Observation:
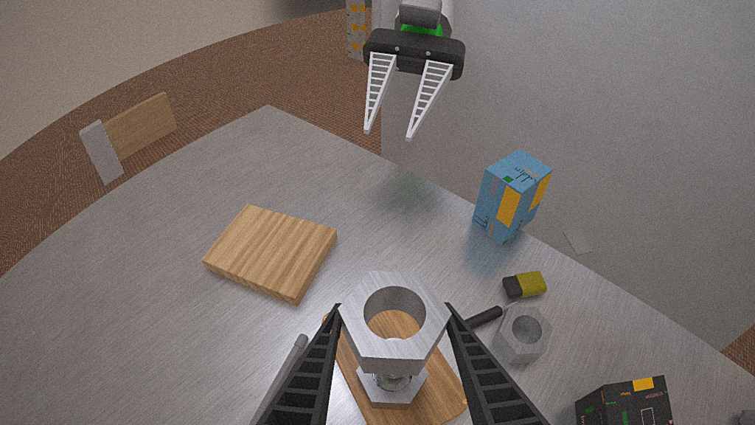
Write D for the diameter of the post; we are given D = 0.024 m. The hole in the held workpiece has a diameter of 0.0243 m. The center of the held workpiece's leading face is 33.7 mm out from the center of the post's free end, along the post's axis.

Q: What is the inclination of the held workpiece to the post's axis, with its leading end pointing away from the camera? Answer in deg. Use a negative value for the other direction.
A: 0
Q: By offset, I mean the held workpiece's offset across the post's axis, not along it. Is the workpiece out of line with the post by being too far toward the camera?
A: Yes
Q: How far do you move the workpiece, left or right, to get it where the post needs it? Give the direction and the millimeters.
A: 1.8 mm right
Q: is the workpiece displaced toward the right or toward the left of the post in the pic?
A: toward the left
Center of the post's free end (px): [394, 356]
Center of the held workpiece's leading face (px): [393, 333]
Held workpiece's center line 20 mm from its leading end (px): [394, 312]
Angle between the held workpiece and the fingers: 61°
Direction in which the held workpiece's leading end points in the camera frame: [0.00, 0.72, 0.70]
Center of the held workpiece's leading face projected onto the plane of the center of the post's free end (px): [390, 360]
